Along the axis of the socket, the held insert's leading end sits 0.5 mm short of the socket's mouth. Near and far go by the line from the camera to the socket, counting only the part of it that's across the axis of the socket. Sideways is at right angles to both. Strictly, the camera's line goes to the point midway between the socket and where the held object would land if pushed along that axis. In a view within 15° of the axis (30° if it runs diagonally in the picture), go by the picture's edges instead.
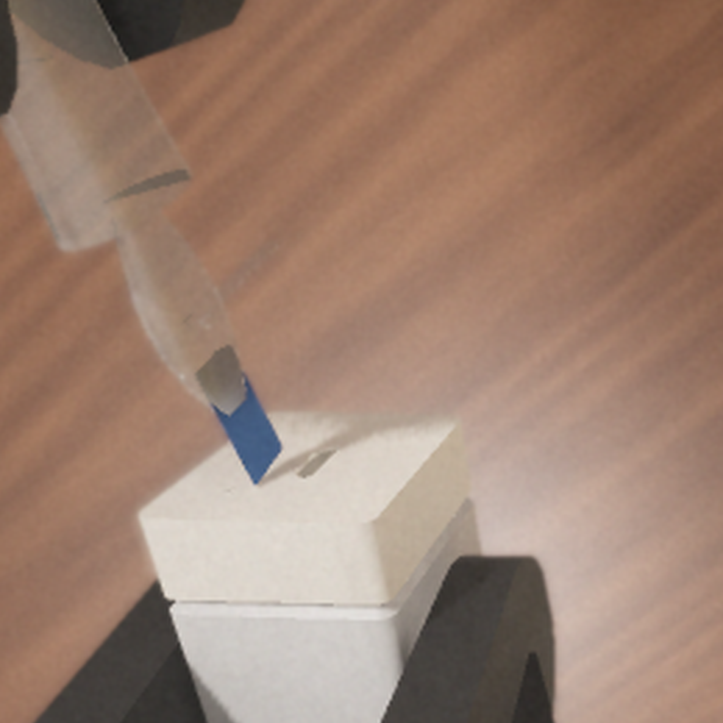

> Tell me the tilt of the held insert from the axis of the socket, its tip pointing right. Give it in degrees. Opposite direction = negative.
11

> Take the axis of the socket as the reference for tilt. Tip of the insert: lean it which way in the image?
Left

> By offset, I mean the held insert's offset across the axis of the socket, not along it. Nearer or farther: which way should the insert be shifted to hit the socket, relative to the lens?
Farther

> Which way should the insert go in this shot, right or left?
It should go right.

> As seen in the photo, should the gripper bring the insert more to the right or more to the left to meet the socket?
It should bring it more to the right.

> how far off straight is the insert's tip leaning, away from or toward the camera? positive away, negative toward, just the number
+6°

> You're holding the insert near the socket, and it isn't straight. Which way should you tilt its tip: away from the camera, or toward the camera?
toward
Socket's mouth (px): [315, 461]
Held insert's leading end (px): [265, 467]
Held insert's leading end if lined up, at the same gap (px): [313, 454]
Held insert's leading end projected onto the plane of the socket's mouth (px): [267, 474]
